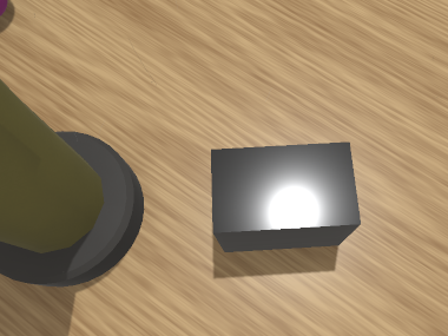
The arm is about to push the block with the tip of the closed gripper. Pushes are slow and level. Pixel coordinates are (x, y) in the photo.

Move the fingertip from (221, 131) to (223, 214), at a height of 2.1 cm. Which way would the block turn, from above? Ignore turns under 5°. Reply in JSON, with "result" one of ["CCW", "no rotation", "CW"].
{"result": "CCW"}
